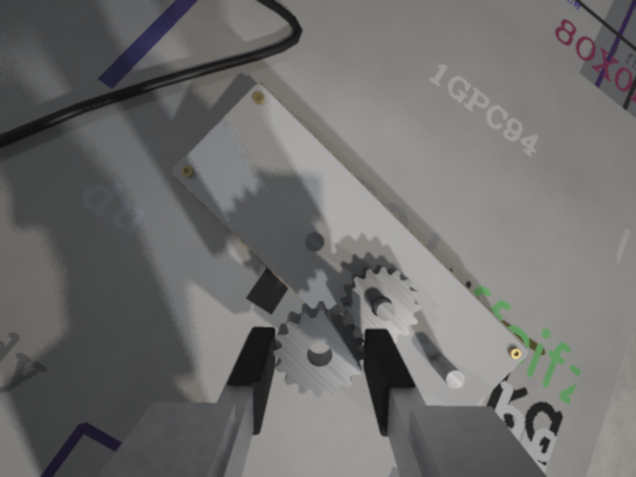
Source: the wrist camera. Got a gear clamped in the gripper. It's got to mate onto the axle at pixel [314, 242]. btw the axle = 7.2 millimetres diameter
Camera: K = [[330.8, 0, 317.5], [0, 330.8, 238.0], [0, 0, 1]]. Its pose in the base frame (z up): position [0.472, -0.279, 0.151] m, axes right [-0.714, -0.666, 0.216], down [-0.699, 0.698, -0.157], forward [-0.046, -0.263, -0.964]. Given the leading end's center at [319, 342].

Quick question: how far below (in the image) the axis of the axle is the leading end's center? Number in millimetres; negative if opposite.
+37.2
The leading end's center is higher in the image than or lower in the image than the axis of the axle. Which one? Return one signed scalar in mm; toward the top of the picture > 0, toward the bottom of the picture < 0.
-37.2
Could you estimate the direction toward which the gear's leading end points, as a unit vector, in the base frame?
[0.07, -0.36, -0.93]
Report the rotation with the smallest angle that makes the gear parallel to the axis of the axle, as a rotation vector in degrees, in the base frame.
[5, 4, -1]
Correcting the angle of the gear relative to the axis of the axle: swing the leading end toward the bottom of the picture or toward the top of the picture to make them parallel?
Down
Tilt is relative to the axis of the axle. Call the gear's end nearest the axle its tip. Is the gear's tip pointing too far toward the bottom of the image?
No
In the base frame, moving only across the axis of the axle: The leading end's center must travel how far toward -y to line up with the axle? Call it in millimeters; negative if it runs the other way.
+24.4
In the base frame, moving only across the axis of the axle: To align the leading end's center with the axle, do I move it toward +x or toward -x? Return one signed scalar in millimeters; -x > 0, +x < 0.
-27.2
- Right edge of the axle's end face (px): [324, 242]
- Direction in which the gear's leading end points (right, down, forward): [0.00, -0.15, 0.99]
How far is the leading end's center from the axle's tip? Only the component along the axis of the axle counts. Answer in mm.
Can't tell exactly when looking along the axis: probably 0 to 8 mm. A side view would settle it.
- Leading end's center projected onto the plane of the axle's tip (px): [319, 339]
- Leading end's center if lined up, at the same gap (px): [314, 242]
